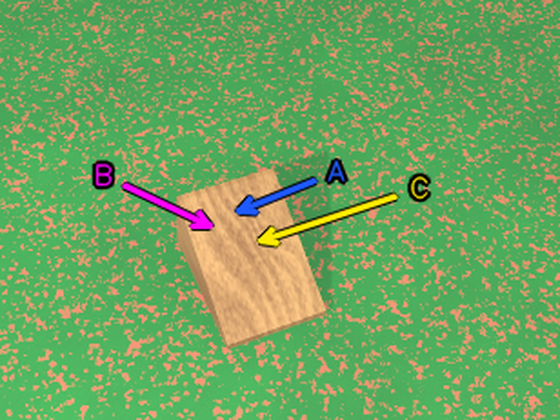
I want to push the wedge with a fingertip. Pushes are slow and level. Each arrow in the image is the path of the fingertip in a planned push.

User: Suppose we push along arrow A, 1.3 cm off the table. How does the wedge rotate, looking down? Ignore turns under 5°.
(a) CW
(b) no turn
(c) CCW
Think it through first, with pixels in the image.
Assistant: The push goes from (314, 181) to (239, 210).
In the image, it goes mostly left.
The center of mass is at (242, 248). Projected to the push's height, it's at (243, 242).
The push's line passes above the center of mass.
Pushing left, above the center of mass, turns it counterclockwise.
Answer: c
